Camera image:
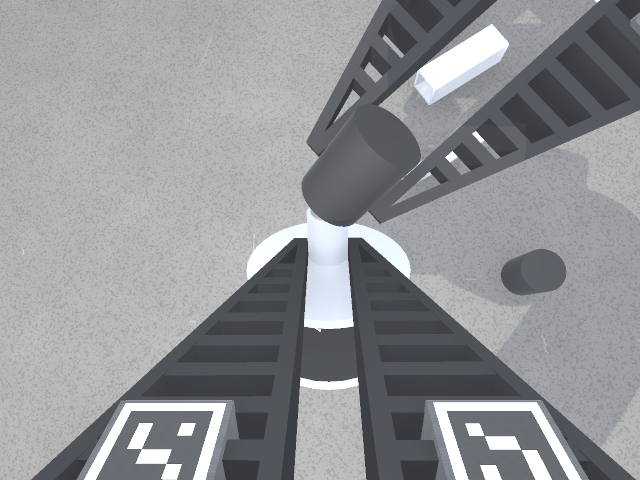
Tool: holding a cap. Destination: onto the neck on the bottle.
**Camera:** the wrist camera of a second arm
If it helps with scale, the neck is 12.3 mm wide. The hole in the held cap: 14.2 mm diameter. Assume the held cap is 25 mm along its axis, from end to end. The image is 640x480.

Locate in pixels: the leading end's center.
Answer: [331, 197]
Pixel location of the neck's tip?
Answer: [327, 211]
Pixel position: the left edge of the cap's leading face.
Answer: [300, 185]
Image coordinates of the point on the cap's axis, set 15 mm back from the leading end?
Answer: [363, 162]
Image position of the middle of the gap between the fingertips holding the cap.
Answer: [343, 183]
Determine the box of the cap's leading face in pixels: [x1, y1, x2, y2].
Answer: [300, 170, 359, 227]
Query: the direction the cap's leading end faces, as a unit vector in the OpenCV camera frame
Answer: [-0.50, 0.50, 0.71]
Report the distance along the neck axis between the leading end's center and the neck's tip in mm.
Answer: 7.1 mm
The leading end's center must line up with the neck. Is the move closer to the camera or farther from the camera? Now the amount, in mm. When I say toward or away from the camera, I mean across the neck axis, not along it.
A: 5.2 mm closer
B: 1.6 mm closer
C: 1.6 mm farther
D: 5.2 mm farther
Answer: D
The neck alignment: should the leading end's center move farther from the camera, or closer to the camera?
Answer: farther
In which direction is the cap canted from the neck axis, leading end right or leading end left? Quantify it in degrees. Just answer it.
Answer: 31.5° left
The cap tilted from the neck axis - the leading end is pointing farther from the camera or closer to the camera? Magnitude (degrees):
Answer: 21.0° farther
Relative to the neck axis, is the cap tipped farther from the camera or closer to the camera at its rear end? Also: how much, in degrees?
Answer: 21.0° closer
